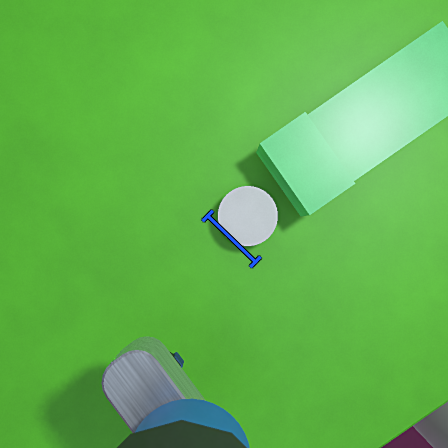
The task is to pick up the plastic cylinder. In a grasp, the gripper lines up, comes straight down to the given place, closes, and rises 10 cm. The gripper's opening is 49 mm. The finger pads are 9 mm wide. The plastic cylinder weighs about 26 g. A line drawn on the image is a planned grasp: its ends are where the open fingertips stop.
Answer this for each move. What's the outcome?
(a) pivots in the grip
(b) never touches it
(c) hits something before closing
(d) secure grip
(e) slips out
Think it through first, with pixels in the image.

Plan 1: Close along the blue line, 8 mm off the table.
Open fingertips: (207, 215) and (255, 261)
Way in: clear.
The fingers overlap it by 12 mm from their tips.
They meet a corner or a slope.
That's too steep for friction to hold.
Answer: e
